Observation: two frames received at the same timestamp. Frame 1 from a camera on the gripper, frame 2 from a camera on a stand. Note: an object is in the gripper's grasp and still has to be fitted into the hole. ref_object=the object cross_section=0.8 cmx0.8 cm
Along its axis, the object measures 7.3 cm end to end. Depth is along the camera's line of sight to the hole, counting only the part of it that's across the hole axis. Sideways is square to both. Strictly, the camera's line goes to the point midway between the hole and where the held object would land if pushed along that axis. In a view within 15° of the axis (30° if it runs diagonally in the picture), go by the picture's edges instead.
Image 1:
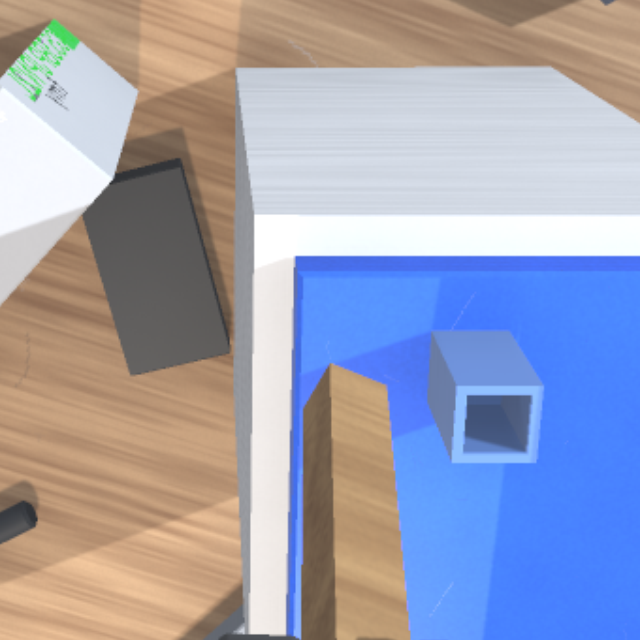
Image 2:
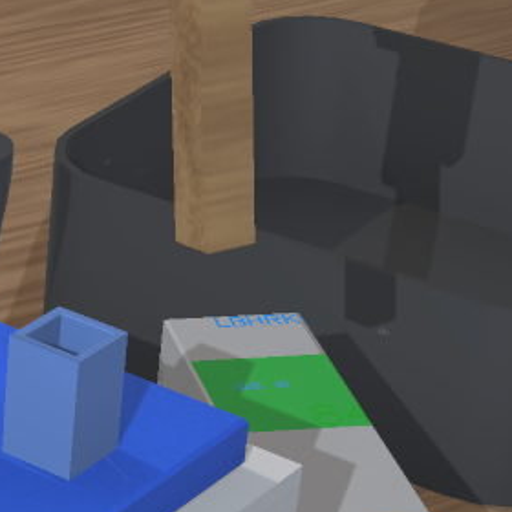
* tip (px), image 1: (344, 395)
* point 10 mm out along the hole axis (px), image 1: (515, 460)
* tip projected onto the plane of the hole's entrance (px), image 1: (337, 366)
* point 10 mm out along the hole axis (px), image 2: (73, 270)
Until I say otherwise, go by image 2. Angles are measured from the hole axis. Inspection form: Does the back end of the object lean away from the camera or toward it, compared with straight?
The back end leans 9° away from the camera.
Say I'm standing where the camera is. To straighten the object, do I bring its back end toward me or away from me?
Toward
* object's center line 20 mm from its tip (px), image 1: (348, 501)
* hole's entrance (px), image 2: (68, 333)
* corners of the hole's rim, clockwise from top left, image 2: (24, 334), (61, 313), (112, 332), (75, 355)
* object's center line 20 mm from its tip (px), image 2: (212, 106)
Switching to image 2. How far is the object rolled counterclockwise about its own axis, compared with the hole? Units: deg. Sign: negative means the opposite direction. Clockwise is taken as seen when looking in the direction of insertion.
-23
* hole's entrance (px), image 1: (497, 424)
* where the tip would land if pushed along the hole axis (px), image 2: (209, 298)
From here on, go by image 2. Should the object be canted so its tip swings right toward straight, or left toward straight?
Left
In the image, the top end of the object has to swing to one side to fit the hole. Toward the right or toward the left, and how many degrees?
Toward the right, 7°
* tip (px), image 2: (215, 244)
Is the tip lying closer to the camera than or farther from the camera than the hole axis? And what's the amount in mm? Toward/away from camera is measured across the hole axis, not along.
14.3 mm farther
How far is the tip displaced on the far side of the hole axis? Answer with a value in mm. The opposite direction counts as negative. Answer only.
14.3
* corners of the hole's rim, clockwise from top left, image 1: (467, 395), (531, 396), (526, 453), (463, 452)
